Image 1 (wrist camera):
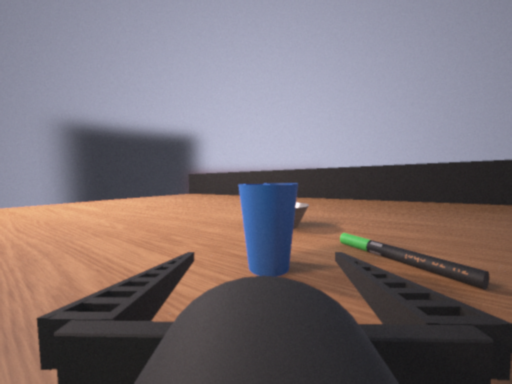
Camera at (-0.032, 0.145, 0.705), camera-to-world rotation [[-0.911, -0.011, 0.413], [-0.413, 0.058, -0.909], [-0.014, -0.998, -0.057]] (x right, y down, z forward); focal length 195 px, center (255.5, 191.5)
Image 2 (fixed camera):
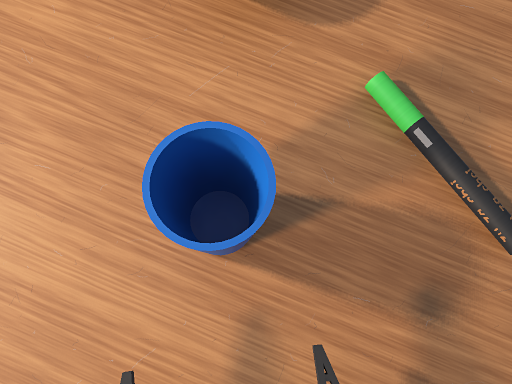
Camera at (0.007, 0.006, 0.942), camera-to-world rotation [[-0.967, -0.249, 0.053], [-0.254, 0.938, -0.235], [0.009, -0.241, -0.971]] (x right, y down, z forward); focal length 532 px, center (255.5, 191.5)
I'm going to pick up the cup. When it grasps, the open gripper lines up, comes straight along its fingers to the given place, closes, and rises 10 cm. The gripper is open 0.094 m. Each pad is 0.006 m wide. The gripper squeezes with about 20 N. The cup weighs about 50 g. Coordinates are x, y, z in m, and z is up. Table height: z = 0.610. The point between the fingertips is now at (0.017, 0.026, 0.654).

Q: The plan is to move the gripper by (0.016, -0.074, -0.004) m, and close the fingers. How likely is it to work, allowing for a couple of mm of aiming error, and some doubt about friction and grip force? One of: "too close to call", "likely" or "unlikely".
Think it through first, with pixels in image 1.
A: Open fingertips: (231, 232) and (321, 232)
Their height above the table: 0.040 m
Way in: clear.
The fingers overlap it by 0.020 m from their tips.
Width at the pads: 0.050 m
Once gripped, the pads press on it about 10° from head-on.
Weight: about 50 g
Center of mass: (268, 227)
The pads can hold that.
Answer: likely

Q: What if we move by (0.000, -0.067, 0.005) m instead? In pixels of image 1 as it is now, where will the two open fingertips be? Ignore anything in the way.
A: (241, 226) and (338, 226)

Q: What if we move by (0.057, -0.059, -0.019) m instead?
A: (192, 246) and (279, 246)

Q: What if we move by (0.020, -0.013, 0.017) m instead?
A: (185, 225) and (307, 224)

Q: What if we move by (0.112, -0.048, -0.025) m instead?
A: (148, 248) and (229, 248)

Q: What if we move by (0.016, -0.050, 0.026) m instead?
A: (217, 207) and (319, 206)

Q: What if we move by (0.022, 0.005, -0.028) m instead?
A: (167, 292) and (300, 293)

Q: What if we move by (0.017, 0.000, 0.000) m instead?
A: (175, 252) and (308, 252)
